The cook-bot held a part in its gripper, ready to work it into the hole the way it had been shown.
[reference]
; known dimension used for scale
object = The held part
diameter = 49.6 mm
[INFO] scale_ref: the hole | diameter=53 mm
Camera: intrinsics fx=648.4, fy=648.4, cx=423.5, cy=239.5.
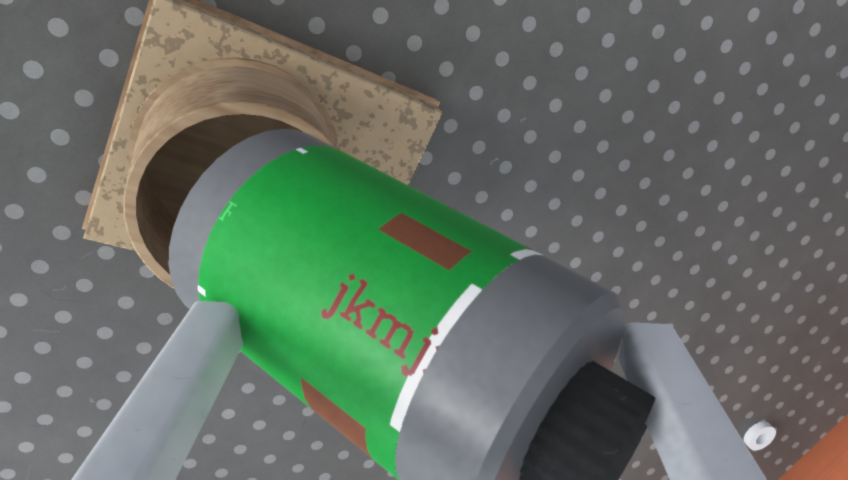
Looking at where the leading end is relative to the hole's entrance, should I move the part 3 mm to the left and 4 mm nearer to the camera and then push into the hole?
No. That move goes the wrong way. Tilt the part's back end 33° to the left and 10° nearer to the camera, pivoting on its leading end. Shift the part 3 mm to the left and 4 mm further from the camera. Then guide it straight in.

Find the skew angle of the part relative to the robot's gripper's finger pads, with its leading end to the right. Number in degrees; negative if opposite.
-52

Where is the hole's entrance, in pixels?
(245, 212)

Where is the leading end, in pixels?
(258, 225)

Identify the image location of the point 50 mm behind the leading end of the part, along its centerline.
(416, 328)

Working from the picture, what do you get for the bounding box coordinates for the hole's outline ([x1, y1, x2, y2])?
[136, 114, 345, 297]

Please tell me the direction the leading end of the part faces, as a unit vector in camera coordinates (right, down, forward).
[-0.76, -0.43, 0.48]

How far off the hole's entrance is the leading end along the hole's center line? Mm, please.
16 mm

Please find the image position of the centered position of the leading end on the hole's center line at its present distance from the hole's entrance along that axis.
(249, 241)

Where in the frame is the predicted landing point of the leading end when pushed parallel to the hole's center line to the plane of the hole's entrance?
(253, 196)
